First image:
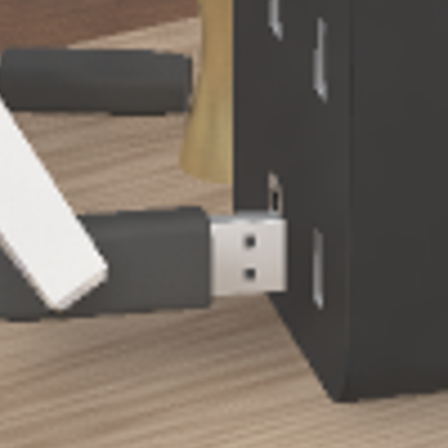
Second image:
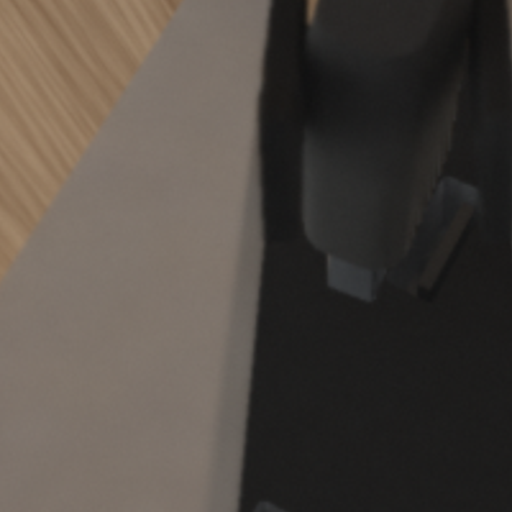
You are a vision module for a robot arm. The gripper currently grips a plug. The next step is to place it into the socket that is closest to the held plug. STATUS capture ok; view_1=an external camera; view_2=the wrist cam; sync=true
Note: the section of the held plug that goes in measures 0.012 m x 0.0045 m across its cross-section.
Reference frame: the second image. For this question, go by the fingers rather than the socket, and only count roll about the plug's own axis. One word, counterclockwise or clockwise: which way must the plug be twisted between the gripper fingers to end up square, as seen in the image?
counterclockwise

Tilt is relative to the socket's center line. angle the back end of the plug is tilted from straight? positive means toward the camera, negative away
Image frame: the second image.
+2°

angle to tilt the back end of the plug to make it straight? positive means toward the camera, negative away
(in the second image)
-2°

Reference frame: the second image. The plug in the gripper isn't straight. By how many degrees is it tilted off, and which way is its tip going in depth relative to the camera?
2°, tip away from the camera

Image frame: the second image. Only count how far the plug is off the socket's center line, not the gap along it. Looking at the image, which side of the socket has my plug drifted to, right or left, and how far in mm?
Left, 6 mm

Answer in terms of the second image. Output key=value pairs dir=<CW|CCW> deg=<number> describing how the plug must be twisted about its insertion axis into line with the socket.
dir=CW deg=7

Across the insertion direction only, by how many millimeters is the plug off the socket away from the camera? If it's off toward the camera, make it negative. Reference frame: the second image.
-3 mm

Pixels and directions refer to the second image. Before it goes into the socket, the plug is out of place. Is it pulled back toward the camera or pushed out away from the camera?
Pulled back

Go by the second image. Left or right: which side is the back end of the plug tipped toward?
Right
